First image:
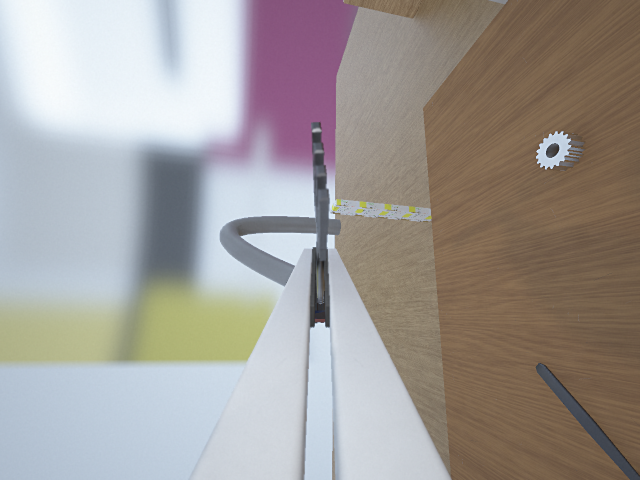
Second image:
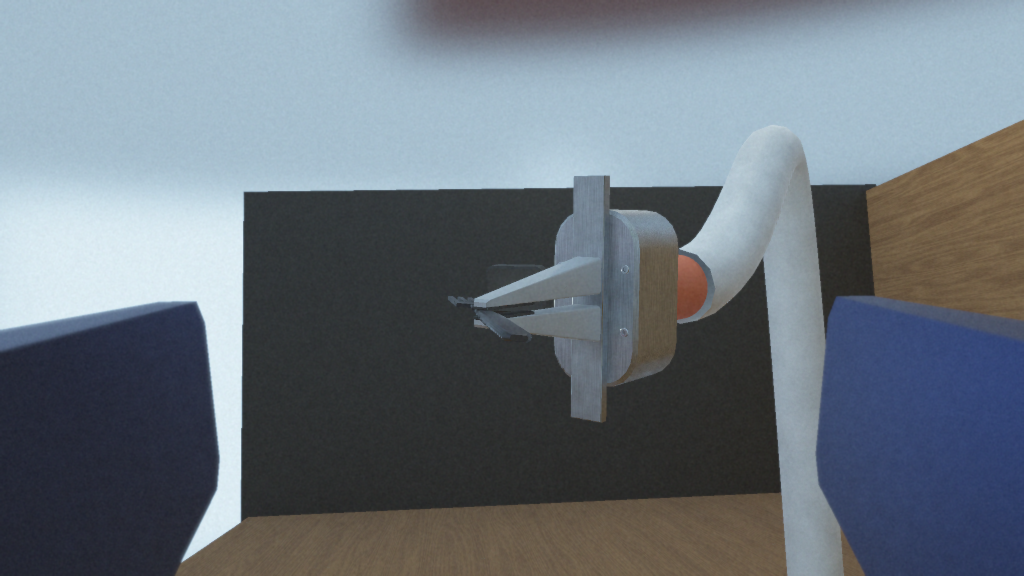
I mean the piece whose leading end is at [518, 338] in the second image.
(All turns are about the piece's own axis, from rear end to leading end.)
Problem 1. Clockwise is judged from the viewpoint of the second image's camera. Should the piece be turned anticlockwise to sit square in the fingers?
Yes

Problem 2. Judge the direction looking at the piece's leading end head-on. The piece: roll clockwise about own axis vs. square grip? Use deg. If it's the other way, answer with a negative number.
5.3

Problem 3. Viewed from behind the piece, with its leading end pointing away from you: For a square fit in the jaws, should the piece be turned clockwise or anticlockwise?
Clockwise
